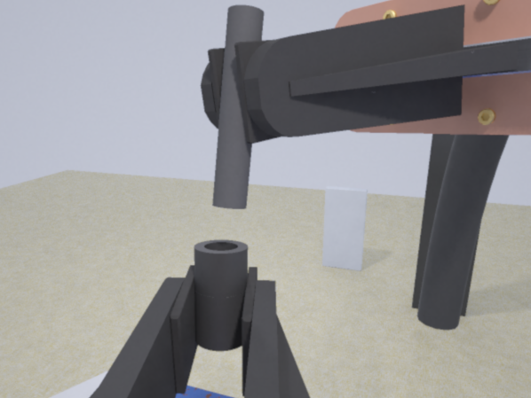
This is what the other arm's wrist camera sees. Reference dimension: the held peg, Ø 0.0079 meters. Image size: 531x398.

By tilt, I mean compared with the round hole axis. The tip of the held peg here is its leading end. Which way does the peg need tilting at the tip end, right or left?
Right

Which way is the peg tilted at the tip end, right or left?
Left

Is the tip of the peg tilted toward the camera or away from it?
toward

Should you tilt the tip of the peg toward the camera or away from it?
away

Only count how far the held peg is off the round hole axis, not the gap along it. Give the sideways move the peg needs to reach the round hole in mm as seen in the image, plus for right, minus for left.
-2 mm

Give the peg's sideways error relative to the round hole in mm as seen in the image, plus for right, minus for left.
+2 mm
